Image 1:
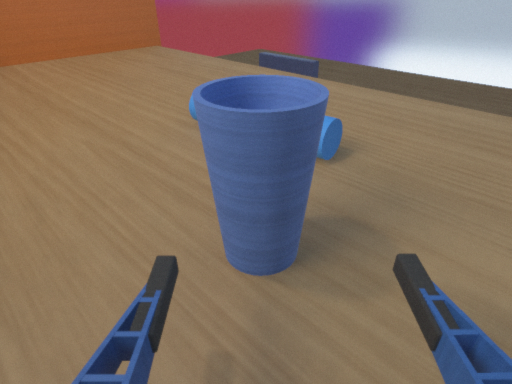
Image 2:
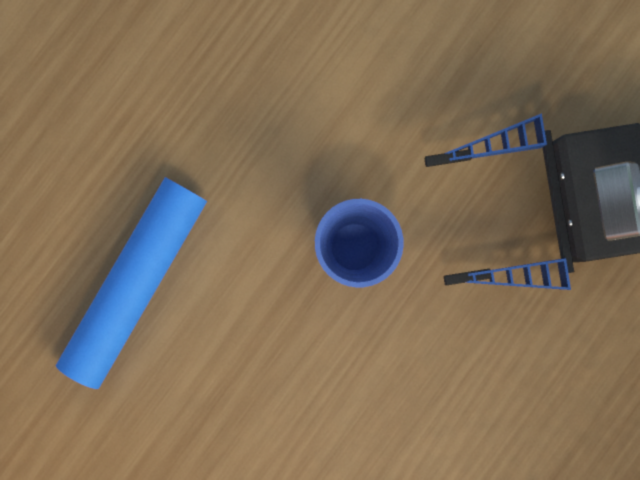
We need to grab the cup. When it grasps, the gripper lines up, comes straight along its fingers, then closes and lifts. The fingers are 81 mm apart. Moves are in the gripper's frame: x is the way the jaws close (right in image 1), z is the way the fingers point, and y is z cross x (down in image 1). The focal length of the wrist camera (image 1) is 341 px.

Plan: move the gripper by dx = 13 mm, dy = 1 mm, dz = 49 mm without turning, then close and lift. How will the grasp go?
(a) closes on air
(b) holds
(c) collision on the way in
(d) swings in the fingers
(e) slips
c

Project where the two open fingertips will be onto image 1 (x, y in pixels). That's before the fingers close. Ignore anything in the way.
(223, 196) and (385, 194)

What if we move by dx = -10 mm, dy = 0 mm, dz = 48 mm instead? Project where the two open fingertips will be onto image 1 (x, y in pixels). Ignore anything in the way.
(177, 195) and (341, 193)

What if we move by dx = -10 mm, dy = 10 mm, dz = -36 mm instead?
(126, 371) and (396, 370)
